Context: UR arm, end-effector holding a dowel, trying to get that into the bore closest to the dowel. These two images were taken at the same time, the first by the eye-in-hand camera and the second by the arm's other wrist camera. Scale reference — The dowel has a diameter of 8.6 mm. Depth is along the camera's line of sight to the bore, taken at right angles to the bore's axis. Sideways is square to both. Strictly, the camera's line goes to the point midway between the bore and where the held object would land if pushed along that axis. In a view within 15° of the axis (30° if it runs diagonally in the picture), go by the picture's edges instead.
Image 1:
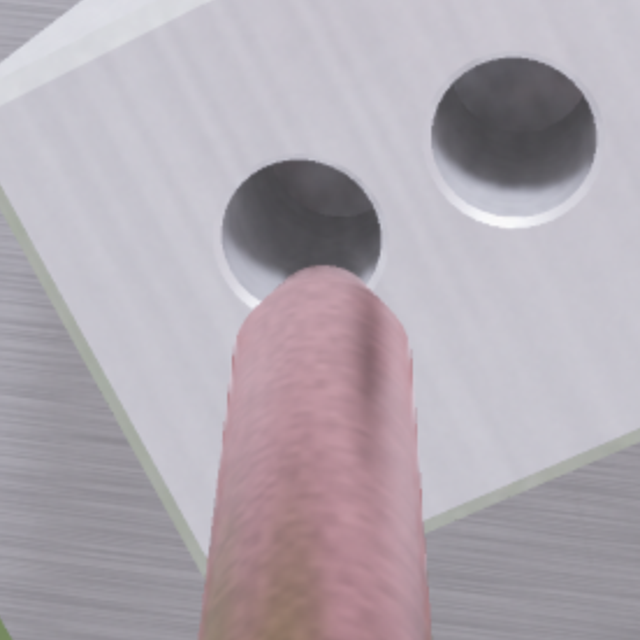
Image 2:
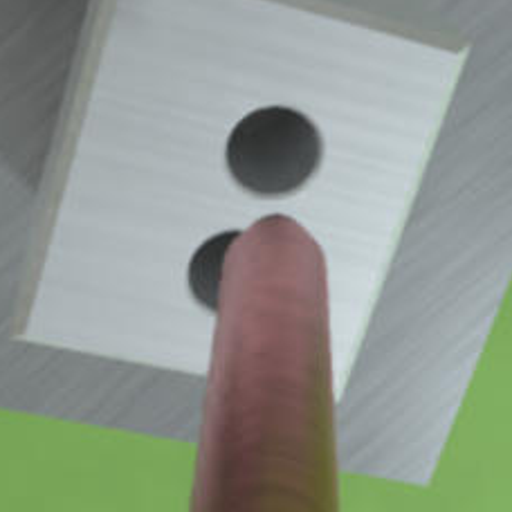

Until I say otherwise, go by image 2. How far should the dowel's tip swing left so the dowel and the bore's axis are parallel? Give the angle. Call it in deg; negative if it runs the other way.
+8
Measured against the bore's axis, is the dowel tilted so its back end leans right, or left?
left
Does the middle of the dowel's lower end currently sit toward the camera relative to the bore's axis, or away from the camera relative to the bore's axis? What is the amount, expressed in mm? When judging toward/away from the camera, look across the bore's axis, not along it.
away, 2 mm
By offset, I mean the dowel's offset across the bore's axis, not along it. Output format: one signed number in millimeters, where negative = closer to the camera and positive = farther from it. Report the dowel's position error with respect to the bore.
2
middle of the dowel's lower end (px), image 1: (323, 315)
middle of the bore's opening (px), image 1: (300, 239)
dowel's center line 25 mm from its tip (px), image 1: (316, 606)
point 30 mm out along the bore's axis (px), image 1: (208, 454)
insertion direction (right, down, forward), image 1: [0.11, -0.22, 0.97]
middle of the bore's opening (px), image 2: (273, 152)
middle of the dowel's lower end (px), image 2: (276, 242)
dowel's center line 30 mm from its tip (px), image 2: (266, 457)
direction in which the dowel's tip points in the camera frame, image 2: [0.00, -0.32, 0.95]
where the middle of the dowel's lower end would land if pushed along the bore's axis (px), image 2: (257, 179)
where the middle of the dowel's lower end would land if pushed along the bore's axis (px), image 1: (353, 228)
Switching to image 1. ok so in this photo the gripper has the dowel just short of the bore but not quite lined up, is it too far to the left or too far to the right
too far to the right
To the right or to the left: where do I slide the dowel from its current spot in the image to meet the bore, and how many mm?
To the left, 3 mm
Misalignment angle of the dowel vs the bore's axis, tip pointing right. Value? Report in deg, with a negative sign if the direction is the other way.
-8
